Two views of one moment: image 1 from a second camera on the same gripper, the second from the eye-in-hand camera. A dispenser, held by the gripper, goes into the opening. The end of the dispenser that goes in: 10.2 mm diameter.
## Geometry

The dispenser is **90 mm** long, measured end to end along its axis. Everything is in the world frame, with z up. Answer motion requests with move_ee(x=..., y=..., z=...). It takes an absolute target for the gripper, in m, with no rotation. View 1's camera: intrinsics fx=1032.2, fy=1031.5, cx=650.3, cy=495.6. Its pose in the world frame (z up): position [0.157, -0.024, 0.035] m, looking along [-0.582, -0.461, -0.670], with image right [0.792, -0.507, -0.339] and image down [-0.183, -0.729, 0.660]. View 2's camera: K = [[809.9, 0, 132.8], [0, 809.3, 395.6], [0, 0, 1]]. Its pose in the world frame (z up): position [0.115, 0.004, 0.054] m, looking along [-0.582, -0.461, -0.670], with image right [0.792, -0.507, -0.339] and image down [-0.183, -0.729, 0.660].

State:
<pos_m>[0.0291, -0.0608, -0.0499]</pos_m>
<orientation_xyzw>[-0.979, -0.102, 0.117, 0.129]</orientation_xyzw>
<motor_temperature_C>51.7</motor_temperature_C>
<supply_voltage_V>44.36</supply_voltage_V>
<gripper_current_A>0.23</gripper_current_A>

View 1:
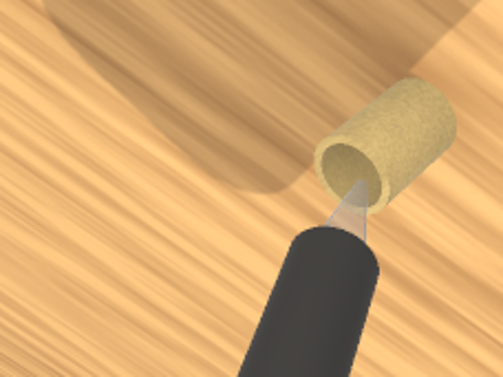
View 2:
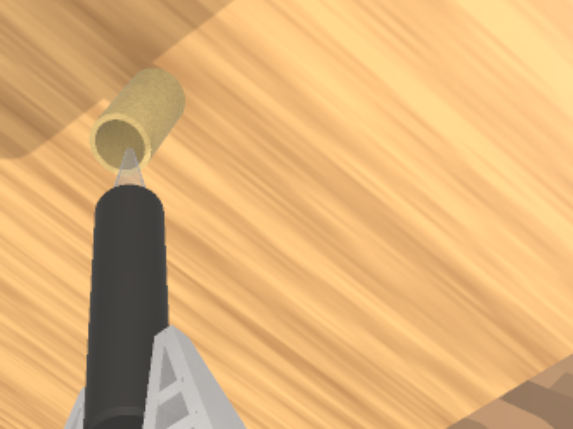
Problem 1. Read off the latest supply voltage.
44.36 V

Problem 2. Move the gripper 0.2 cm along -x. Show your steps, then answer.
Now at [0.0291, -0.0608, -0.0499]
Move by [-0.0020, 0.0000, 0.0000]
x: 0.0291 - 0.0020 = 0.0271
y: -0.0608 + 0.0000 = -0.0608
z: -0.0499 + 0.0000 = -0.0499
Answer: move_ee(x=0.0271, y=-0.0608, z=-0.0499)

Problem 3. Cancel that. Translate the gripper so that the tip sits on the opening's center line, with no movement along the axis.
move_ee(x=0.0267, y=-0.0588, z=-0.0499)
